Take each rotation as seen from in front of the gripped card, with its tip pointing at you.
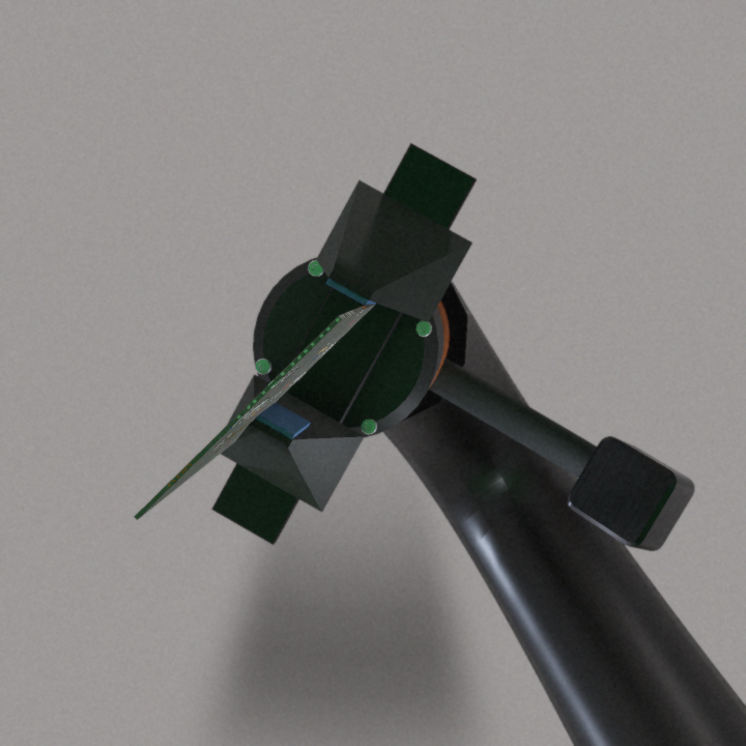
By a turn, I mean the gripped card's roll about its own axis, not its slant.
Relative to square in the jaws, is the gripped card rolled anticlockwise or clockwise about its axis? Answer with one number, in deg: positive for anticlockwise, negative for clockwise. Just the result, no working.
-17
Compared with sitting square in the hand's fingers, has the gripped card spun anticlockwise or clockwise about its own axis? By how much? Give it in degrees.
17 deg clockwise
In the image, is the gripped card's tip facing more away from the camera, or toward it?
Toward
